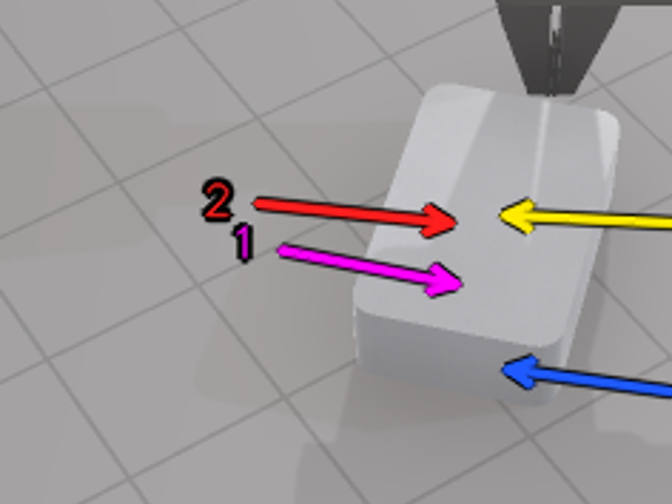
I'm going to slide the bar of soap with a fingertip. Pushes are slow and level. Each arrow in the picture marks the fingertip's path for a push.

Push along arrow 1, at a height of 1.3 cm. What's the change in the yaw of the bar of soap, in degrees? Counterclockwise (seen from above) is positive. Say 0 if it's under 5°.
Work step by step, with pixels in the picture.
The push goes from [282, 250] to [455, 284].
In the picture, it goes mostly right.
The center of mass is at [489, 240].
The push's line passes below the center of mass.
Pushing right, below the center of mass, turns it counterclockwise.
Answer: 27
